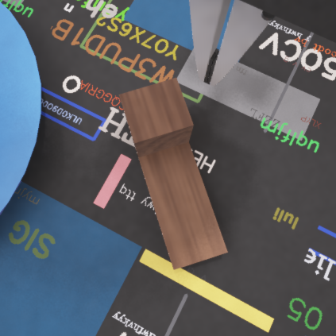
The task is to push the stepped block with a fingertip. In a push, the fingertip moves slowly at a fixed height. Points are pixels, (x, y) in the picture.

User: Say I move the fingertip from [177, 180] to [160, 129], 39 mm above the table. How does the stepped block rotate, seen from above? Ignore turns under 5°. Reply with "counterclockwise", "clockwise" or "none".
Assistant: none
